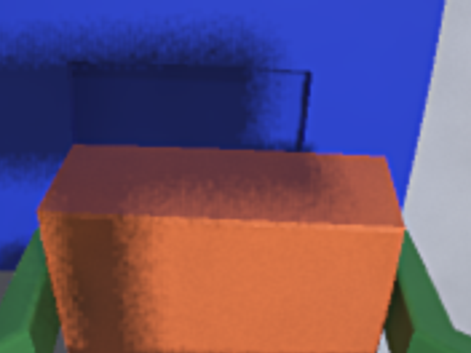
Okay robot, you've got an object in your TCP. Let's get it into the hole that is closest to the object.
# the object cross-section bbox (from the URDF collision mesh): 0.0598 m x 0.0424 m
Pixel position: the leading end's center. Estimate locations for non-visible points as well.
[226, 238]
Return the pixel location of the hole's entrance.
[186, 143]
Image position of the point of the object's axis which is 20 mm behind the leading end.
[219, 303]
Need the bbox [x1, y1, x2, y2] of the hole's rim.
[66, 61, 312, 218]
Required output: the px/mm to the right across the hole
3.8
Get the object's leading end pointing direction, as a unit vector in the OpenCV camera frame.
[0.08, -0.56, 0.82]
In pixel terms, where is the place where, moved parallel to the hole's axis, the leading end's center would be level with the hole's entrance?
[230, 140]
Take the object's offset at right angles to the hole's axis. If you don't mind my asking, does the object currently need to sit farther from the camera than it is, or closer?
farther
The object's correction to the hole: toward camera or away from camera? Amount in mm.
Away from camera, 2 mm.
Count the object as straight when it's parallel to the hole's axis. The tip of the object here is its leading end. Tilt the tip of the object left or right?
Left
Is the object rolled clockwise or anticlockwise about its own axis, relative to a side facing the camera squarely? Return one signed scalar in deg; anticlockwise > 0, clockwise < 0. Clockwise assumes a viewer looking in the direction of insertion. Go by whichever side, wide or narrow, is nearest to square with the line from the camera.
5.1
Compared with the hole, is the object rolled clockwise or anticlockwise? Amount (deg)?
Anticlockwise, 2.3 deg
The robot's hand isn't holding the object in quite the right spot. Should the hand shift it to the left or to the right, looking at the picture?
It should shift it to the left.
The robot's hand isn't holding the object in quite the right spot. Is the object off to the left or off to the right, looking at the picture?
It's off to the right.
